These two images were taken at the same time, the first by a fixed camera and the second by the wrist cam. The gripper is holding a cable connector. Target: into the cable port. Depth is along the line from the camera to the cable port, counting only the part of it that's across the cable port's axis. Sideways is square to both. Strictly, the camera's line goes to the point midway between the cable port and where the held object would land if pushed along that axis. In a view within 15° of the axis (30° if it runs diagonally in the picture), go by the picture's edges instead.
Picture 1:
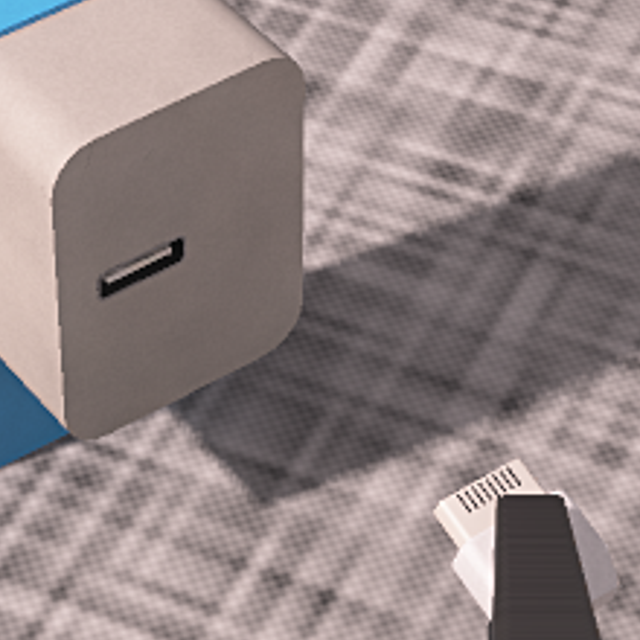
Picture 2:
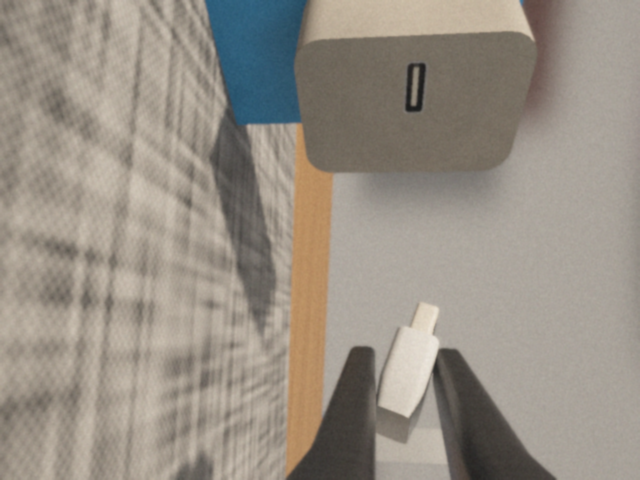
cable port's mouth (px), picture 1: (141, 268)
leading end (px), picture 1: (476, 485)
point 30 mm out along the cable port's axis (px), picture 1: (244, 370)
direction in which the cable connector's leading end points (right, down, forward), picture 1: [-0.54, -0.75, 0.39]
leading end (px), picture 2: (425, 322)
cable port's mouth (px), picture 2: (415, 88)
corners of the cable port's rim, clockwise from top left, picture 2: (407, 63), (426, 62), (422, 111), (404, 112)
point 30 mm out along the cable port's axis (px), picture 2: (420, 155)
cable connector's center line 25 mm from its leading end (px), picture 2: (391, 423)
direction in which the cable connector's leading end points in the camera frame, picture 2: [0.40, -0.73, 0.55]
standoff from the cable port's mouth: 71.6 mm
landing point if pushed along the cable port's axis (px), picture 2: (411, 128)
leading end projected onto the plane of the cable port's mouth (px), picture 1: (213, 233)

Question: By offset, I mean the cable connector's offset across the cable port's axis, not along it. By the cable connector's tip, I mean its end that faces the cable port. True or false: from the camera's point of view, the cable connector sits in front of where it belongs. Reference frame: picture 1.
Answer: False

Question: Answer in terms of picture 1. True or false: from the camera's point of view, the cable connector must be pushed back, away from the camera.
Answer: False

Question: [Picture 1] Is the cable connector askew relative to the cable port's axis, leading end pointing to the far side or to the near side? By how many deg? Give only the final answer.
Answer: near side, 17.0°

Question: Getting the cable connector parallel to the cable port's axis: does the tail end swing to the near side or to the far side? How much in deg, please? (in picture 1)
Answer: near side, 17.0°

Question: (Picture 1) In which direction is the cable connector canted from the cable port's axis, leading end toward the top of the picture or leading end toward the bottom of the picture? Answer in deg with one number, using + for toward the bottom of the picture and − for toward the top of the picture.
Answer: -9.5

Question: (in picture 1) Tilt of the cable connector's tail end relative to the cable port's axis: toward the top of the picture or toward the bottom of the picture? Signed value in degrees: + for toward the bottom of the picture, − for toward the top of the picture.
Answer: 9.5

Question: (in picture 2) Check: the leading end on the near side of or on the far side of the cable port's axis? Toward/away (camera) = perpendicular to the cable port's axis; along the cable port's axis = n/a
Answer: far side

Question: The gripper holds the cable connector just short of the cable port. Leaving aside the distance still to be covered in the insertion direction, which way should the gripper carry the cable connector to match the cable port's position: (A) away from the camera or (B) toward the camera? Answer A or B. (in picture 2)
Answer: B
